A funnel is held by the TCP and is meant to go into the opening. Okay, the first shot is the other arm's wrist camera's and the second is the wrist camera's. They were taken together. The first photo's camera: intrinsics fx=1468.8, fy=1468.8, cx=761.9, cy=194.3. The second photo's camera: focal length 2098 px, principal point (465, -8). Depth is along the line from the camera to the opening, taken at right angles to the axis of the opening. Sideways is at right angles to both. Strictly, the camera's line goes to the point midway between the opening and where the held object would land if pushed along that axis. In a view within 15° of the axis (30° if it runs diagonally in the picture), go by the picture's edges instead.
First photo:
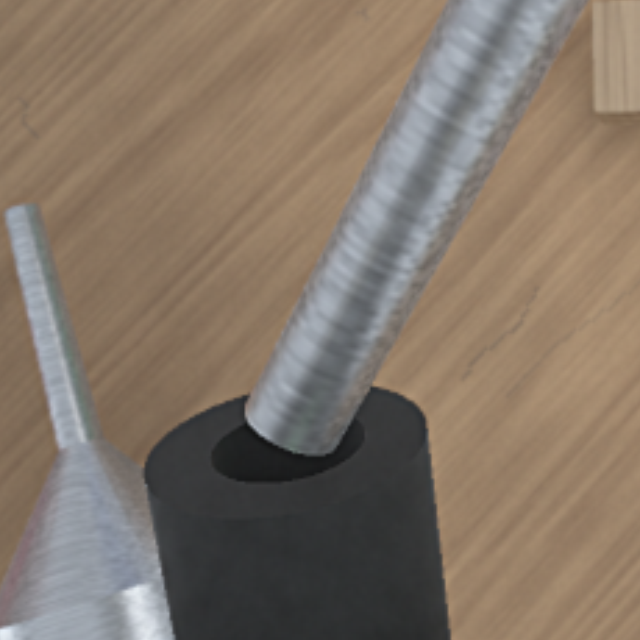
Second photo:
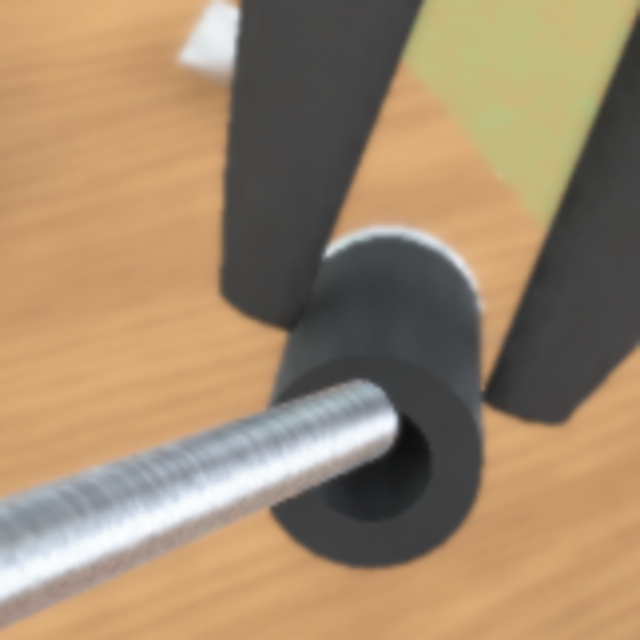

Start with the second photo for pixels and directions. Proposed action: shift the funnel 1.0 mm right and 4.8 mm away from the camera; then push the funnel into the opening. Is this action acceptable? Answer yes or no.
No. Tilt the funnel's tail end 31.5° right, pivoting on its leading end. Then make that move, and guide it straight in.
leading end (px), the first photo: (291, 425)
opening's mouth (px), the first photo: (289, 444)
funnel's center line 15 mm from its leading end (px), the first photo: (406, 208)
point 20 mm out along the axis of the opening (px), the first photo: (243, 137)
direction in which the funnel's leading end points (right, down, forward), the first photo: [-0.50, 0.84, 0.20]
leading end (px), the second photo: (362, 419)
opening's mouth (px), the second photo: (369, 463)
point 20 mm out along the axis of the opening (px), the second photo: (353, 583)
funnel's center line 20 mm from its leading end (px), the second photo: (185, 489)
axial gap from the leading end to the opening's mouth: 3.7 mm
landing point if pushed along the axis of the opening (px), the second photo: (365, 400)
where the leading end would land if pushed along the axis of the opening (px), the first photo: (300, 481)
